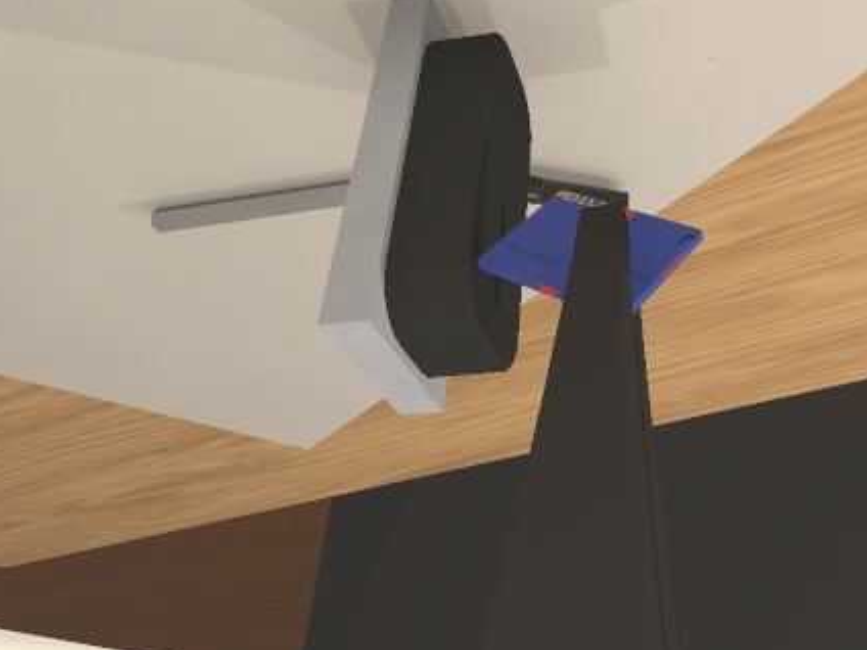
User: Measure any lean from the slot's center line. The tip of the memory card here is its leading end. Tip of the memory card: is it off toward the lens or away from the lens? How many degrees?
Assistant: Away from the lens, 27.6°

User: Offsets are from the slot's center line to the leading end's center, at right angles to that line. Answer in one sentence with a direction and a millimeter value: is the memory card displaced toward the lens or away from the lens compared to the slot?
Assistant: It is displaced 7.7 mm toward the lens.

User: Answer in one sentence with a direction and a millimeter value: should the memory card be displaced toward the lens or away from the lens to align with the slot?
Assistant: It should be displaced 7.7 mm away from the lens.

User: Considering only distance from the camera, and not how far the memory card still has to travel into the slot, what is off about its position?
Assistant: It is too close to the camera

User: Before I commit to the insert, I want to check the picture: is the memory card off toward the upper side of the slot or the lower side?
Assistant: It's off toward the upper side in the picture.

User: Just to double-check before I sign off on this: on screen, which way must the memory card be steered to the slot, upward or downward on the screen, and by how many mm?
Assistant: Downward, 4.2 mm

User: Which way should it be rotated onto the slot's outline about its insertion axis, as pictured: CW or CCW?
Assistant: CCW

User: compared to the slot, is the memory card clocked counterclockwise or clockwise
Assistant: clockwise

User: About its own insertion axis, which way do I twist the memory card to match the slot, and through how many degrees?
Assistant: Counterclockwise, through 19.6 degrees.

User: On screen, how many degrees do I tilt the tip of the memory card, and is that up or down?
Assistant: 19.2°, down

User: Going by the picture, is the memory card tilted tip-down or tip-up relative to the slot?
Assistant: tip-up

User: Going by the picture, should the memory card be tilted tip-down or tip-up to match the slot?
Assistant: tip-down
